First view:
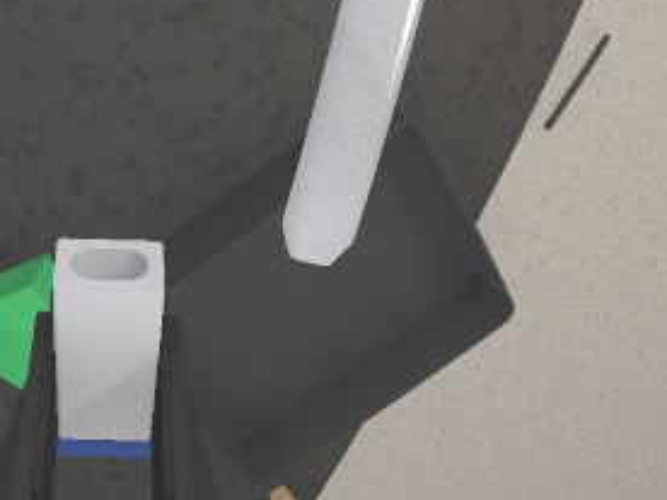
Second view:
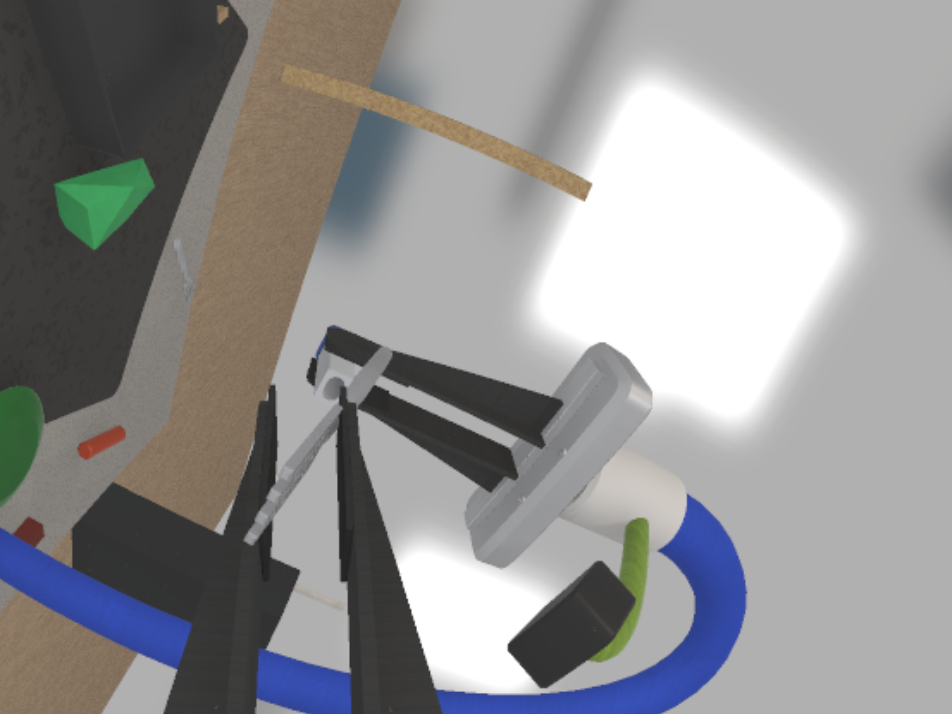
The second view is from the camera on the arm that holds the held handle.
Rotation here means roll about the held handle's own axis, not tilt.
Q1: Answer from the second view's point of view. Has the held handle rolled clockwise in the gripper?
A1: Yes
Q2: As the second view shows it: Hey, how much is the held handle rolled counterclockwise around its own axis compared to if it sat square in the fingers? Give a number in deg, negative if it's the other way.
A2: -25.8
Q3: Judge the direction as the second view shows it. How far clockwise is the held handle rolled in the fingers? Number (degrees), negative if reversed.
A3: 25.8
